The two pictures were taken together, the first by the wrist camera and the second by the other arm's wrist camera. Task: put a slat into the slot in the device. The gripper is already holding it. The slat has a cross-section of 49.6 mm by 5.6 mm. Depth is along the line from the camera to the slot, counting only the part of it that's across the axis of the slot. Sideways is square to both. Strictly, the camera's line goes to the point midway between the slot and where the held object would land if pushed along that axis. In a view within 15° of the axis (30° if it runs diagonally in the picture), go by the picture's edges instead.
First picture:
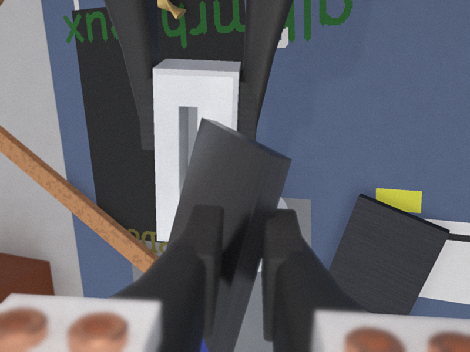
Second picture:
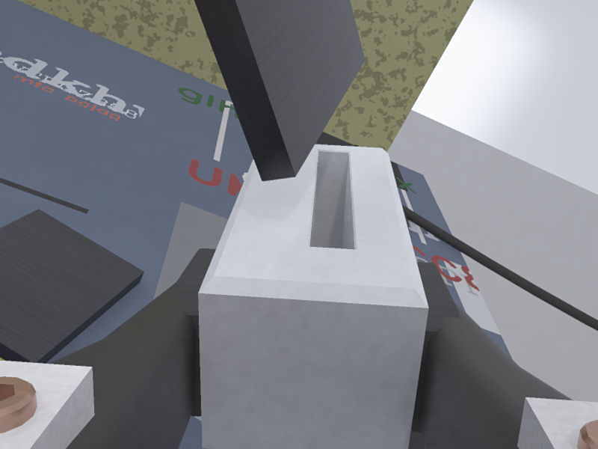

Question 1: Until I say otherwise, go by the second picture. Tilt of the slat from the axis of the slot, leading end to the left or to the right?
right
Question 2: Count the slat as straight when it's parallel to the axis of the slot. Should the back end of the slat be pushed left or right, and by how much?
Right, 19°
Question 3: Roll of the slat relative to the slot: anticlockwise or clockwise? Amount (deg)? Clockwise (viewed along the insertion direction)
clockwise, 15 degrees
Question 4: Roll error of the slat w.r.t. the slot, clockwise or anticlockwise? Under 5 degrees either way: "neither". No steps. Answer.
clockwise
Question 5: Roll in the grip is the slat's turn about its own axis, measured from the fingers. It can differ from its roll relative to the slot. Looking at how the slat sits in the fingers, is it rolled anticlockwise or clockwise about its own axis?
clockwise
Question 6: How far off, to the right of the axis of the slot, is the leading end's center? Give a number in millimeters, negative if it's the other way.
-2.9
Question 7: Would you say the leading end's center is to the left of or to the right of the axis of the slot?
left
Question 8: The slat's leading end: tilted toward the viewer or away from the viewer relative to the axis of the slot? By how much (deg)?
away, 8 degrees
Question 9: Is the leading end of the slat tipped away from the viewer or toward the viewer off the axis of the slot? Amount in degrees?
away, 8 degrees
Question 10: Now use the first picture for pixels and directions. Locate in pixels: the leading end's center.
(190, 186)
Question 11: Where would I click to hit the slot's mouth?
(188, 172)
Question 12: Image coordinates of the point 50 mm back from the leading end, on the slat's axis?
(230, 236)
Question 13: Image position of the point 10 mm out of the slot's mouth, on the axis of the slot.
(184, 181)
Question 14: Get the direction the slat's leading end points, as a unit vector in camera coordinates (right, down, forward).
[-0.29, -0.24, 0.93]
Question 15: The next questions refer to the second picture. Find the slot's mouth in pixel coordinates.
(333, 189)
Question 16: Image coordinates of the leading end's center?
(322, 111)
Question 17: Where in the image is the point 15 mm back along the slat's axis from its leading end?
(297, 30)
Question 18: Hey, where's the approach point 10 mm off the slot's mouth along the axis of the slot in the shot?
(336, 138)
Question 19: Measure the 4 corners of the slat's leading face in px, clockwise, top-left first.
(340, 66), (365, 61), (296, 177), (262, 182)
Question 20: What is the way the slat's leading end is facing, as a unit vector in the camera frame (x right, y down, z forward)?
[0.29, 0.83, 0.47]
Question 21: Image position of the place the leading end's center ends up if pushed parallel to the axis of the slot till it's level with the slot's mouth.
(317, 188)
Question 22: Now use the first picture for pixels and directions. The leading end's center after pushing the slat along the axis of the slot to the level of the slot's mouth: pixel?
(195, 172)
